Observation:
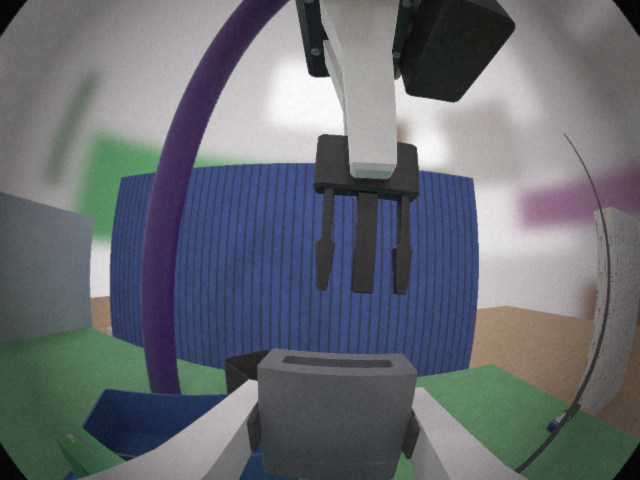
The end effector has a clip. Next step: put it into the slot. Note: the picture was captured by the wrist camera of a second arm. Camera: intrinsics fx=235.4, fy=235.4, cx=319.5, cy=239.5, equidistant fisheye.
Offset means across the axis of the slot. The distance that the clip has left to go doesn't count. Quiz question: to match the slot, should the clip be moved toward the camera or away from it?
Toward it
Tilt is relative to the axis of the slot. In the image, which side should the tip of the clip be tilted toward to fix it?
Right
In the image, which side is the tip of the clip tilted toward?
Left
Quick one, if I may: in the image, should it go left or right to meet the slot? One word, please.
left
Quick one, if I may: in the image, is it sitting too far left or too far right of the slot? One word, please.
right
